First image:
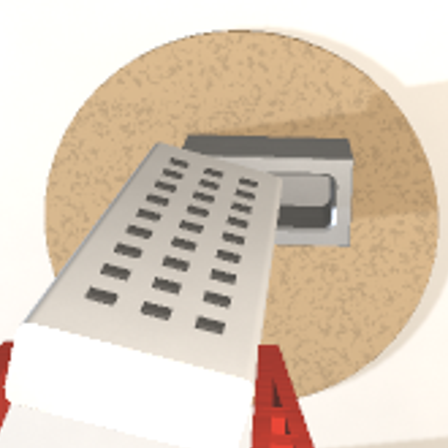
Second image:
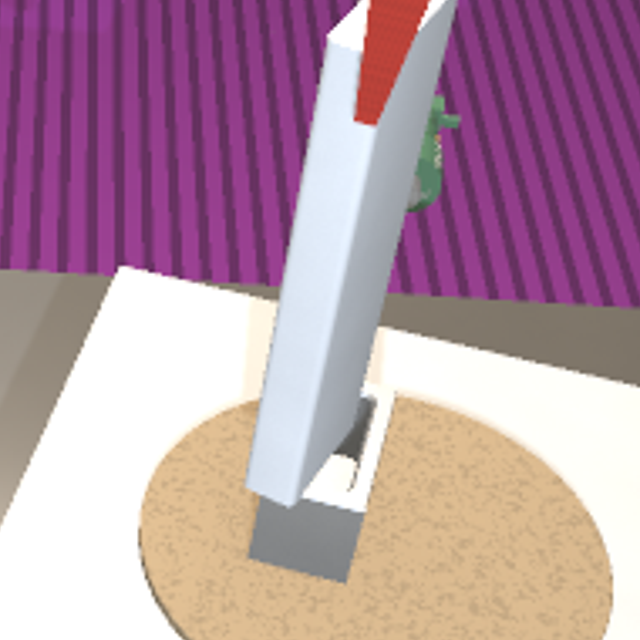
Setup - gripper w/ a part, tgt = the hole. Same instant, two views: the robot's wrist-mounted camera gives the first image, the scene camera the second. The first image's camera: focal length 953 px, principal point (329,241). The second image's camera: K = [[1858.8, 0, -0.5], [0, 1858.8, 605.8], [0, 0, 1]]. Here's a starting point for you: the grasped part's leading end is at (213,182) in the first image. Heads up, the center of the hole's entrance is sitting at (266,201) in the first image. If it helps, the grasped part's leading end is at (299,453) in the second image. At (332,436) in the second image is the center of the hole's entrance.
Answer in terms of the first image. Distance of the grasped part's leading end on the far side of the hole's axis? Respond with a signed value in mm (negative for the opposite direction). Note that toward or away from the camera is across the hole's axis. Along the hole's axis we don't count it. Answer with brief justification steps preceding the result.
The first image: tip at (213,182), hole at (266,201)
The second image: tip at (299,453), hole at (332,436)
Let g be the gap along the axis, d the offset away from the first image's camera, and s the offset to the right in the first image
s ≈ -15.9 mm
In the first image it looks -4.2 mm out along the axis: 0.28 g + 0.95 d + 0.1 s = -4.2
In the second image it looks -6.3 mm out along the axis: 0.75 g - 0.13 d + 0.64 s = -6.3
Solving: g = 4.5 mm, d = -4.1 mm
Final answer: -4.1
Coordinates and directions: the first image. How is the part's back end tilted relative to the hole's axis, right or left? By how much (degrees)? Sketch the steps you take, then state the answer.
Tip at (213,182)
50 mm back along its center line: (191,237)
If it were straight, that would be at (197,238)
The difference has a component of 6.2 px left
At about 4.25 px/mm, that's 6.2 / 4.25 = 1.5 mm
Its back end leans asin(1.5 / 50) = 2° that way, so its tip points right
Final answer: Left, 2°
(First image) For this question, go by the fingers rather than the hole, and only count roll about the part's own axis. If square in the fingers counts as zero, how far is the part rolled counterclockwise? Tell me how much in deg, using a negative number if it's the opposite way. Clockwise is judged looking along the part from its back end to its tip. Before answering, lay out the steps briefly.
Across its tip, its midline runs from (148,164) to (277,201)
Square in the fingers, that would run from (146,180) to (279,185)
So it's rolled about 15° clockwise
Final answer: -15
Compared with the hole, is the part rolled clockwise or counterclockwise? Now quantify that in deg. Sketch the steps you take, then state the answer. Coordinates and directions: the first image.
Across its tip, its midline runs from (148,164) to (277,201)
Matched to the hole, that would run from (146,180) to (279,185)
So it's rolled about 15° clockwise
Final answer: Clockwise, 15°
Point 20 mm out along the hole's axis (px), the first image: (264,222)
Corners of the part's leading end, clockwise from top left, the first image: (154,140), (284,177), (270,223), (142,188)
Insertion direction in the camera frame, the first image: [-0.04, -0.32, 0.95]
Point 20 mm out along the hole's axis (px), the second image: (346,378)
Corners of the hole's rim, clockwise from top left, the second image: (317,382), (375,396), (348,492), (287,477)
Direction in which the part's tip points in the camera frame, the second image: [-0.03, 0.65, 0.76]
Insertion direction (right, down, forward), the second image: [-0.05, 0.67, 0.74]
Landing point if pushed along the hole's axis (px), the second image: (296,466)
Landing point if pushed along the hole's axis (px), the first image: (214,178)
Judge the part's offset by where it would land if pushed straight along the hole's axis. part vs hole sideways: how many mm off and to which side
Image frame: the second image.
7.2 mm, left
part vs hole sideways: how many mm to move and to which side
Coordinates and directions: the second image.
7.2 mm, right
